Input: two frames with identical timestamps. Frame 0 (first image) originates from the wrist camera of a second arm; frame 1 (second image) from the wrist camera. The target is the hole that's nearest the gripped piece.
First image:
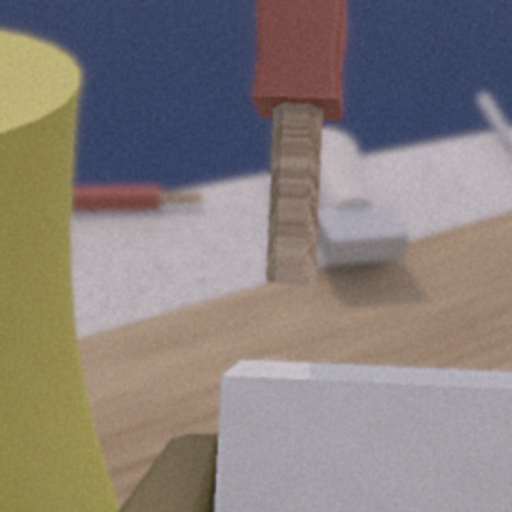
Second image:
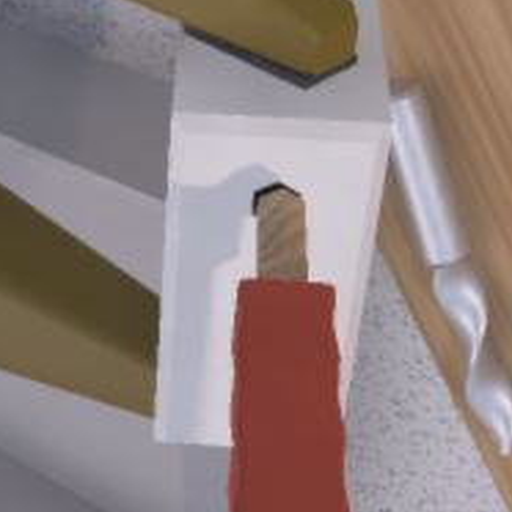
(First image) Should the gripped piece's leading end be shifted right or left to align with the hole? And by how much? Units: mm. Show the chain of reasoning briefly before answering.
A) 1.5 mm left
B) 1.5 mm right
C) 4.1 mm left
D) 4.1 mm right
Tip at (290, 283), hole at (332, 364)
Gap along the axis ≈ 7.1 mm
Pushed straight in, it lands at (286, 362)
Its miss has a component of 46.2 px left
Scale that way ≈ 11.27 px/mm
Offset = 46.2 / 11.27 = 4.1 mm
Final answer: D

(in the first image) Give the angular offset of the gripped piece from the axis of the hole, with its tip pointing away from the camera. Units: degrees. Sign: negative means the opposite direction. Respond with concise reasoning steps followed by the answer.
Tip at (290, 283)
20 mm back along its center line: (300, 61)
If it were straight, that would be at (300, 61)
The difference has a component of 0.0 px closer to the camera
At about 3.43 px/mm, that's 0.0 / 3.43 = 0.0 mm
Its tail end leans asin(0.0 / 20) = 0° that way
Final answer: 0

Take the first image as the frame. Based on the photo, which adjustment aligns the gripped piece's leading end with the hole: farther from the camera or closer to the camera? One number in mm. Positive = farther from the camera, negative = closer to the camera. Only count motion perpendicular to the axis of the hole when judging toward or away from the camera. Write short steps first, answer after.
The first image: tip at (290, 283), hole at (332, 364)
The second image: tip at (280, 209), hole at (276, 204)
Let g be the gap along the axis, d the offset away from the first image's camera, and s the offset to the right in the first image
s ≈ -4.1 mm
In the first image it looks 7.1 mm out along the axis: 1.0 g - 0.01 d = 7.1
In the second image it looks 0.4 mm across the axis (right is positive): 1.0 d - 0.04 s = 0.4
Solving: g = 7.1 mm, d = 0.2 mm
Final answer: -0.2

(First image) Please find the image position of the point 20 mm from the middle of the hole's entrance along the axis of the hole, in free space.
(342, 141)

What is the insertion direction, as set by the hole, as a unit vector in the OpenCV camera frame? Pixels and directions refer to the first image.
[-0.04, 1.00, -0.04]

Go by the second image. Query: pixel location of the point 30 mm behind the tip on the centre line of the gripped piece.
(284, 443)

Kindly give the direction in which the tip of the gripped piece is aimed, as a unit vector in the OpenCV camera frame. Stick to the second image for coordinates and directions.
[0.10, -0.64, 0.76]

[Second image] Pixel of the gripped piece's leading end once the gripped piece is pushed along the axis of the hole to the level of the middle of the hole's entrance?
(279, 165)
